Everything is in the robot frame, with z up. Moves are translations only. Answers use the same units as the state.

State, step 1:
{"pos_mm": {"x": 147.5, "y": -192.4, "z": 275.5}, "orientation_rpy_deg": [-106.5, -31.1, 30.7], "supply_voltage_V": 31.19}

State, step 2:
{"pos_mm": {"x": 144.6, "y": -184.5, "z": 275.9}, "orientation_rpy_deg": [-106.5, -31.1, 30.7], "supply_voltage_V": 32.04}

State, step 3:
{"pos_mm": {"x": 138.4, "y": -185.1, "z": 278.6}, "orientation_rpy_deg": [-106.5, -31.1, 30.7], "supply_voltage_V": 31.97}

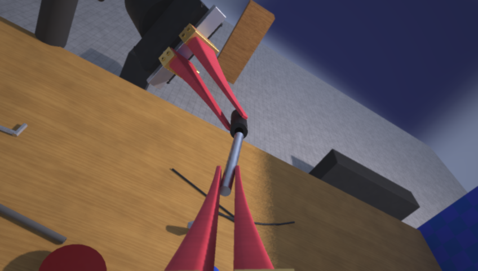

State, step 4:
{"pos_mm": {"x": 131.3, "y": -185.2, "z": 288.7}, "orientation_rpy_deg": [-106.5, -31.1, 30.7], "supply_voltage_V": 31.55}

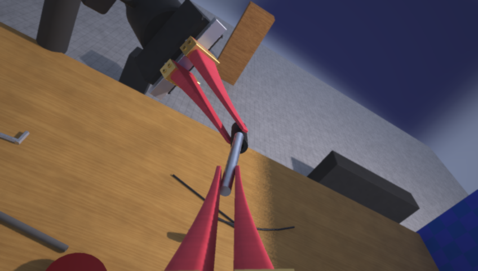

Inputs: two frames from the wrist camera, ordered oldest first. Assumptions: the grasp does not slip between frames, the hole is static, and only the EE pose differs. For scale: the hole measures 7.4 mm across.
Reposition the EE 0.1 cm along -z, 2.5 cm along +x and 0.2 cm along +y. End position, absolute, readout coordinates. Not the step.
{"x": 156.3, "y": -183.2, "z": 287.7}
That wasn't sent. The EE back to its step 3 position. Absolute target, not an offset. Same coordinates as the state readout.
{"x": 138.4, "y": -185.1, "z": 278.6}
